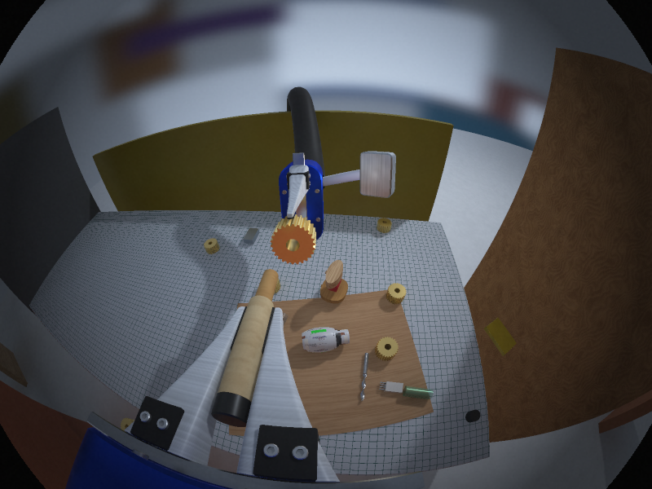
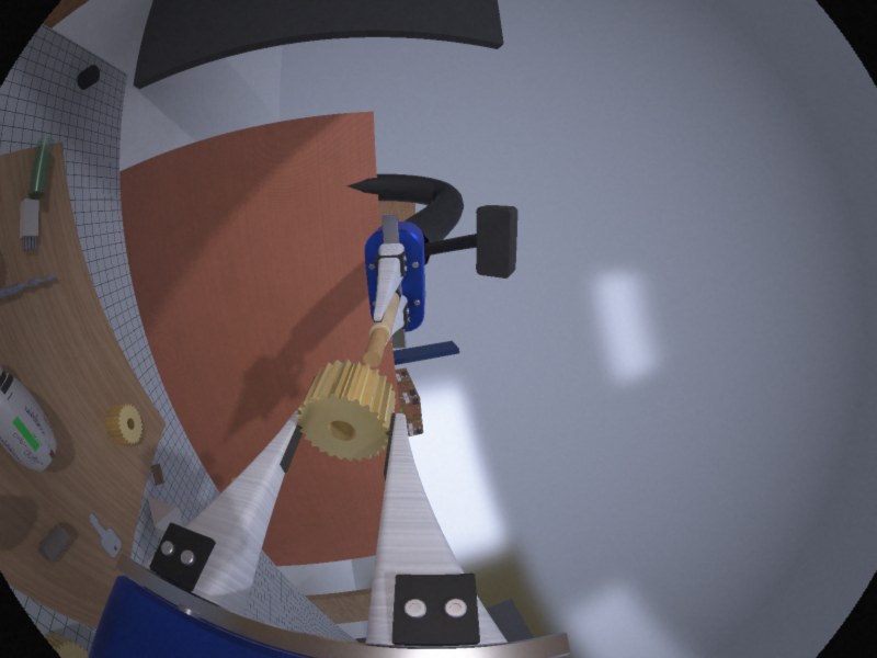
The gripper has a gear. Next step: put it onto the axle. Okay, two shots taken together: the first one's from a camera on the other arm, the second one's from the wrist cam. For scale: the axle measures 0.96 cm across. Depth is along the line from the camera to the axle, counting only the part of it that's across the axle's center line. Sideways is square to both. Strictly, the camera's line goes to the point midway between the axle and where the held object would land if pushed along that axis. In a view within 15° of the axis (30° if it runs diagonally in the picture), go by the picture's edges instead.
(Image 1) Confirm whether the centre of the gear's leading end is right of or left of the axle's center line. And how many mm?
Right, 8.3 mm

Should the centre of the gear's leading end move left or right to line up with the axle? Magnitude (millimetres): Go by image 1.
Left, 8.3 mm

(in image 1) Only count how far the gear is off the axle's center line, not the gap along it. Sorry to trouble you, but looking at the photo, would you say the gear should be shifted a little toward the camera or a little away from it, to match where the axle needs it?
away

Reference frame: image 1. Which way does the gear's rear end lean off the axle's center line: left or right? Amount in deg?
0°

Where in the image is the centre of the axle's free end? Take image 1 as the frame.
[270, 275]

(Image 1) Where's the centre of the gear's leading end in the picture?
[292, 245]

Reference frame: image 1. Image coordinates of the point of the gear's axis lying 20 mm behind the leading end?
[295, 234]

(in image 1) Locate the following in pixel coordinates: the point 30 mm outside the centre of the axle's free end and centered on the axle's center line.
[279, 251]

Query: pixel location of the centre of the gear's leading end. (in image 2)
[353, 394]

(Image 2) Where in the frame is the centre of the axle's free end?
[372, 359]

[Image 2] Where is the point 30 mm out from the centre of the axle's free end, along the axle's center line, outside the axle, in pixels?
[361, 396]

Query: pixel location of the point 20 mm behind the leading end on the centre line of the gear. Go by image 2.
[342, 430]

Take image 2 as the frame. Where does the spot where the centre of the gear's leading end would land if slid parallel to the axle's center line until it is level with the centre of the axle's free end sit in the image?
[369, 344]

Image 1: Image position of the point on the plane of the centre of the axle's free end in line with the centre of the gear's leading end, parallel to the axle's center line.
[285, 275]

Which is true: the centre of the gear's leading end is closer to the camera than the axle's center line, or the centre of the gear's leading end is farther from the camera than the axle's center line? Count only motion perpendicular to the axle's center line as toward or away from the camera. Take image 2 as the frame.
Closer

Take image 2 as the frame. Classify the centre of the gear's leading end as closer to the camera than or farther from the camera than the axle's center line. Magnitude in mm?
Closer, 8.2 mm
